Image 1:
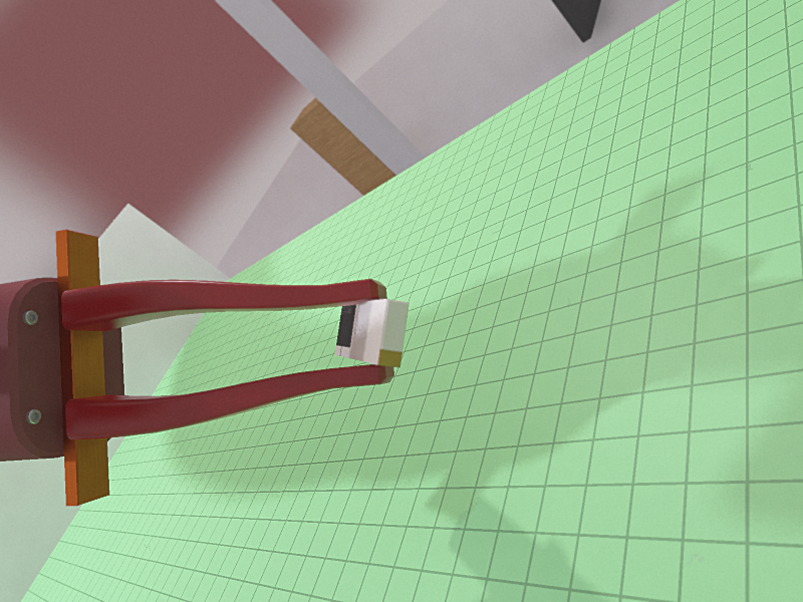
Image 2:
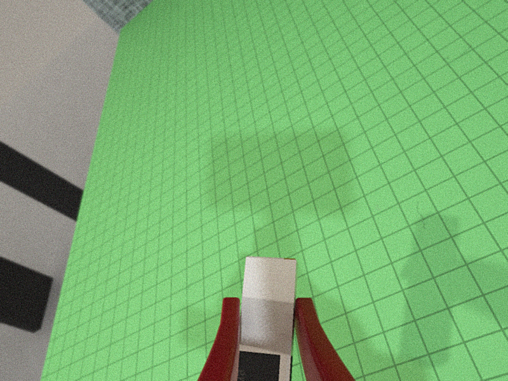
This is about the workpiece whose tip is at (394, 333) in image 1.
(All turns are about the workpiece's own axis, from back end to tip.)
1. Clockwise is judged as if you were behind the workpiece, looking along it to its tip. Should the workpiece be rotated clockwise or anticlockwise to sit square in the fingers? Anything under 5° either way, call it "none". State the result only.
clockwise
